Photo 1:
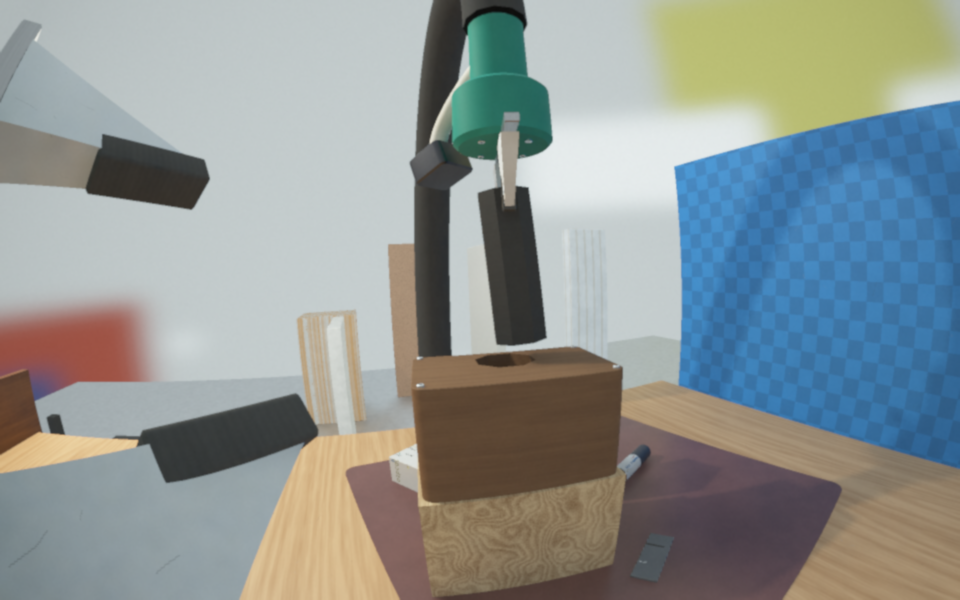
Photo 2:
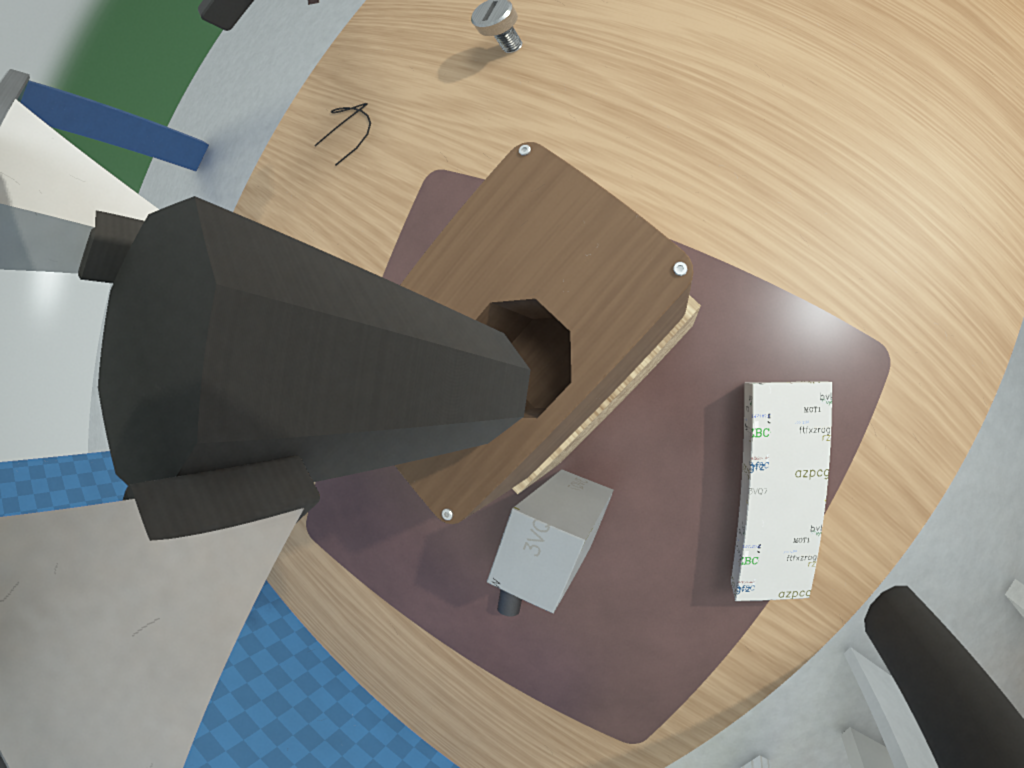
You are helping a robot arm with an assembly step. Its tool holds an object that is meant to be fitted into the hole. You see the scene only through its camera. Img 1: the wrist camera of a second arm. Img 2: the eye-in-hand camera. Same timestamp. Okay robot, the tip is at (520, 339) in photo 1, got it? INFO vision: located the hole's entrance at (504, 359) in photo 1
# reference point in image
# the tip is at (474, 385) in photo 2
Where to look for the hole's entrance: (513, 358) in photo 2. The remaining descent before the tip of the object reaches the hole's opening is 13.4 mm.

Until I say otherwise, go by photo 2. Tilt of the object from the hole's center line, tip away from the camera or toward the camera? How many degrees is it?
Away, 3°
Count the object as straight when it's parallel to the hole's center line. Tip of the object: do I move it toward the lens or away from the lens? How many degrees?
Toward the lens, 3°
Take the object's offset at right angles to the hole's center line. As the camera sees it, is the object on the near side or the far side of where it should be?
the far side
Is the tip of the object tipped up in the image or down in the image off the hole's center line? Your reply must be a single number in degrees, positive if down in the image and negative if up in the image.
4
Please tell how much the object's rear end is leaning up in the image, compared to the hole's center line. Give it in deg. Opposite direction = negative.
4
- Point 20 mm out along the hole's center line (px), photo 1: (504, 331)
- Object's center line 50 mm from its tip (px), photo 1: (512, 268)
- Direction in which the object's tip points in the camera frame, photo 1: [0.12, 0.99, 0.09]
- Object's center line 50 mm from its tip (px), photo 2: (383, 375)
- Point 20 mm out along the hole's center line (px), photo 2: (489, 356)
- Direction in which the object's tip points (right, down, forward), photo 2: [0.30, 0.05, 0.95]
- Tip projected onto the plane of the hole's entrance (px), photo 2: (491, 384)
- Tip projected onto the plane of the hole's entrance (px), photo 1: (521, 358)
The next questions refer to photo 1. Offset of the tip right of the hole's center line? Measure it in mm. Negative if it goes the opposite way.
11
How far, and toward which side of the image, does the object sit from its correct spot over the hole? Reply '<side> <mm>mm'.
right 11mm
